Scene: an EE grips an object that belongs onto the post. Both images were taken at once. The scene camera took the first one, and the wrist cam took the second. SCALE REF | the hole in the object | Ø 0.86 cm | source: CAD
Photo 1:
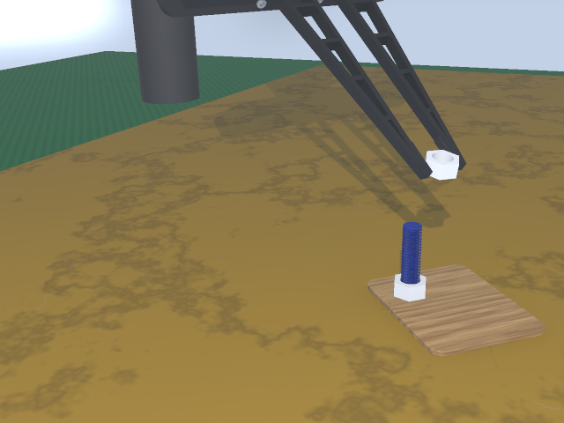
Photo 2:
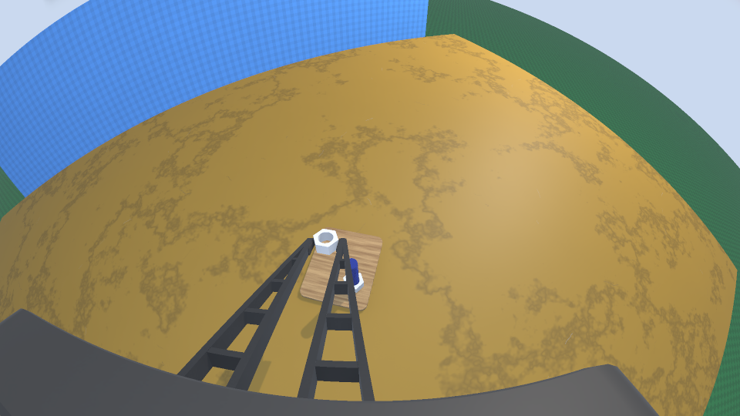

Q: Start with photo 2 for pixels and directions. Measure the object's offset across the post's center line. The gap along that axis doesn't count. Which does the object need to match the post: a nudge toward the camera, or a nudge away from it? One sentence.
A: It needs a nudge toward the camera.
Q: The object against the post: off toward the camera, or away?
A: away
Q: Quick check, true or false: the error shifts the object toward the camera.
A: False
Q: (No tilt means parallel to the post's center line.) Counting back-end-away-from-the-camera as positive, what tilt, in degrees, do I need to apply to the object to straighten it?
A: -11 degrees
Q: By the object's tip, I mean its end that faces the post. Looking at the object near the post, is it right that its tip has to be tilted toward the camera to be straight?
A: No
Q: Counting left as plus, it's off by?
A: 12.6 mm
